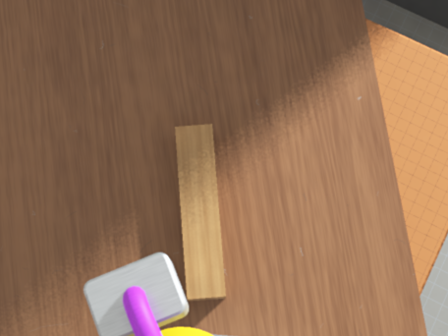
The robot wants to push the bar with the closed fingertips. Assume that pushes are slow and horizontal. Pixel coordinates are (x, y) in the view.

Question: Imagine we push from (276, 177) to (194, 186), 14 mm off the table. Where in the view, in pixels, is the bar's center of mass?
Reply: (200, 211)

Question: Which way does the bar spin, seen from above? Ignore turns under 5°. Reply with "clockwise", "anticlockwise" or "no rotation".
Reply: anticlockwise
